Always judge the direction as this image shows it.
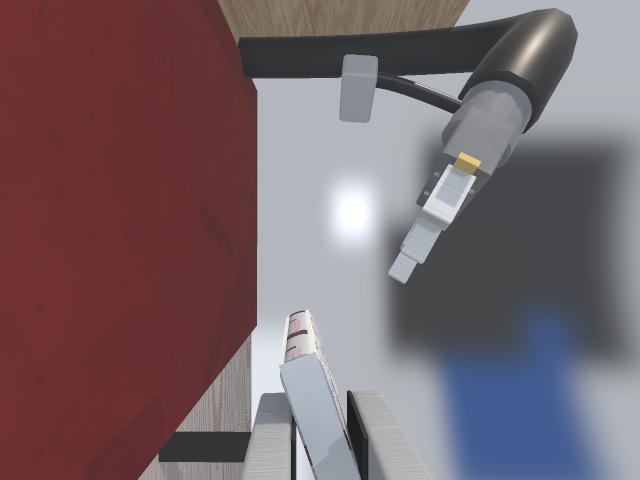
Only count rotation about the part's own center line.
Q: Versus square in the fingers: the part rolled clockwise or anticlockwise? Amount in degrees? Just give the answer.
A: anticlockwise, 19°
